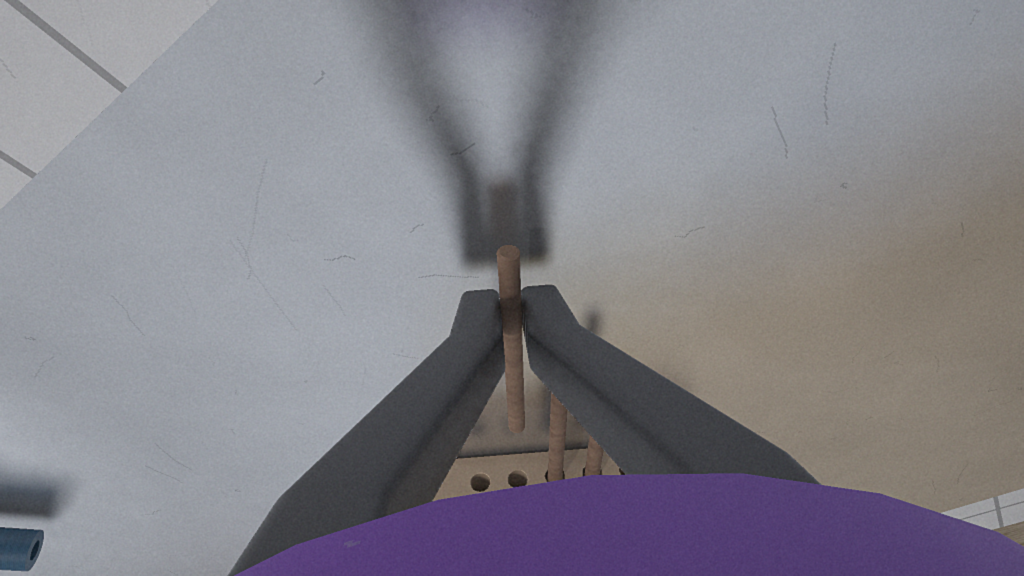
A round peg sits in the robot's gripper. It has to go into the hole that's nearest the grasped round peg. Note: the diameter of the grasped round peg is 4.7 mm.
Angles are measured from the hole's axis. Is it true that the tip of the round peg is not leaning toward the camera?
Yes
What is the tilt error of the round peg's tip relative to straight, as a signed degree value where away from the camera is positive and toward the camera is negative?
+3°
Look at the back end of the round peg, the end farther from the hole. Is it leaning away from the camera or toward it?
Toward it
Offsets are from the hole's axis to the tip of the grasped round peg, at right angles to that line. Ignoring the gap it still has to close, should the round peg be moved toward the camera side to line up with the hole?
Yes
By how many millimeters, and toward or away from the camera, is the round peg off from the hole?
1.1 mm away from the camera.
